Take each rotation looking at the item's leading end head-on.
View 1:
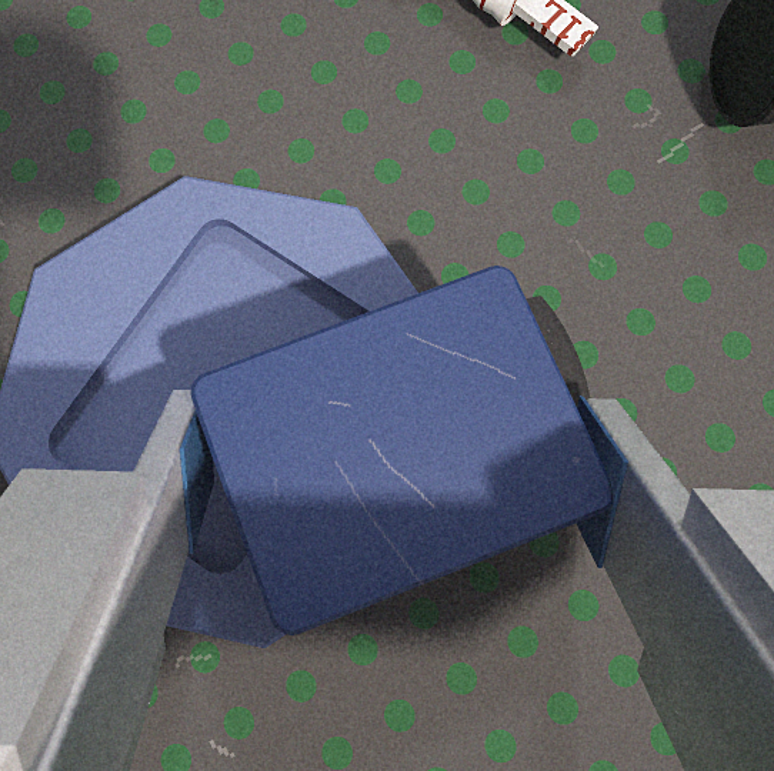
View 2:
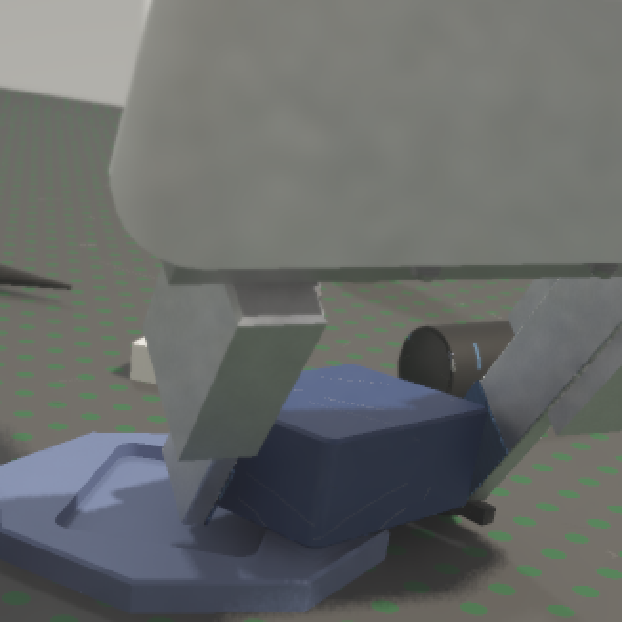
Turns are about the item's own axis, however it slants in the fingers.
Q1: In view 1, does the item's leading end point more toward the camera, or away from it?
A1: Away

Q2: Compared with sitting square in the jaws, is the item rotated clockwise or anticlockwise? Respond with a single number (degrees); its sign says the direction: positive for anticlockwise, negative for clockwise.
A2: -23
